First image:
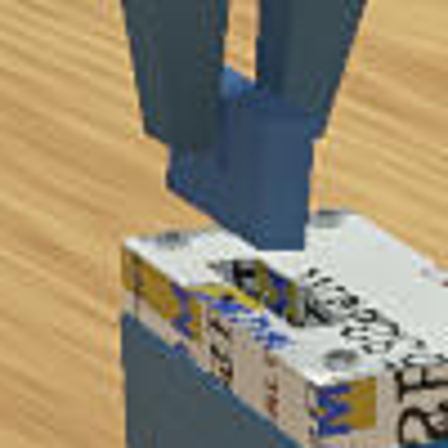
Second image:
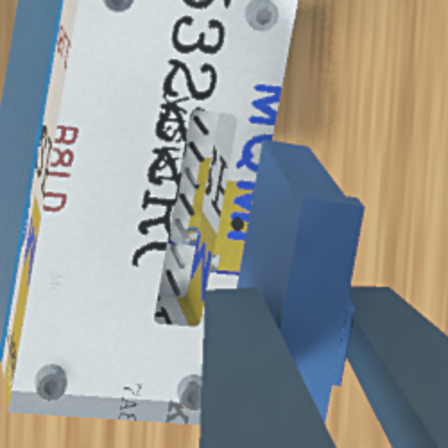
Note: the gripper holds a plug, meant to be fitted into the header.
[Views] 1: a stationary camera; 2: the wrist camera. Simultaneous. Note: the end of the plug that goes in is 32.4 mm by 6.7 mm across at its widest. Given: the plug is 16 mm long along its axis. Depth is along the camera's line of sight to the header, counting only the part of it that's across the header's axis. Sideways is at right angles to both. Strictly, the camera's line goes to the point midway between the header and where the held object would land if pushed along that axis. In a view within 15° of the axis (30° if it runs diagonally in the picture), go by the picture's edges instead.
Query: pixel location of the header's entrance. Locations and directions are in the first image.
(276, 292)
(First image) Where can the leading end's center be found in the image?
(234, 219)
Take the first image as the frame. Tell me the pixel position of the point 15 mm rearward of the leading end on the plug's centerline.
(243, 100)
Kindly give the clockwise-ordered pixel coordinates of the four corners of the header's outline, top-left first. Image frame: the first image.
(202, 263), (255, 255), (352, 323), (297, 331)
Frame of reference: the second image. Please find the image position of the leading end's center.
(265, 256)
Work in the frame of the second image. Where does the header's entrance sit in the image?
(195, 219)
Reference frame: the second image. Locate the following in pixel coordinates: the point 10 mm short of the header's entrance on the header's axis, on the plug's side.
(220, 262)
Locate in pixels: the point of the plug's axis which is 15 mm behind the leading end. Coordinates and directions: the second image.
(304, 334)
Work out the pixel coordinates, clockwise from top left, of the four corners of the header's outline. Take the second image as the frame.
(190, 109), (238, 114), (200, 327), (152, 323)
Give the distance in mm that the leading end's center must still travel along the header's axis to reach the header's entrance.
11 mm
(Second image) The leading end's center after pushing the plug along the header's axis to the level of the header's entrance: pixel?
(235, 211)
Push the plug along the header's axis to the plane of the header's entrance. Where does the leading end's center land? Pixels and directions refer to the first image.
(238, 302)
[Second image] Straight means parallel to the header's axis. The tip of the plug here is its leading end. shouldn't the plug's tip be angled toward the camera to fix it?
yes
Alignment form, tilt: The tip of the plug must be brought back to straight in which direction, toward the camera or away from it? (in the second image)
The tip must be brought back 5° toward the camera.
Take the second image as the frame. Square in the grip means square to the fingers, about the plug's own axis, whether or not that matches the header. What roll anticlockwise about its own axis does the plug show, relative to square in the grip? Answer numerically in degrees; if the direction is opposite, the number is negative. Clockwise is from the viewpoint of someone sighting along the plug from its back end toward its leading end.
-11
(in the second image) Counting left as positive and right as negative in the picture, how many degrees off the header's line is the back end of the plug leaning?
5°
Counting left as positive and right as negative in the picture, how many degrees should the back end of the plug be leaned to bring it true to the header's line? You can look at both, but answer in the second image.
-5°
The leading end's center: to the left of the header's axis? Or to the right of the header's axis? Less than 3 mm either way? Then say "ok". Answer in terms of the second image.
Right
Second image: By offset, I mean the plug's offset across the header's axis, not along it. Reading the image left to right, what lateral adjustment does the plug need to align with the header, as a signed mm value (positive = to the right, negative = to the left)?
-6 mm
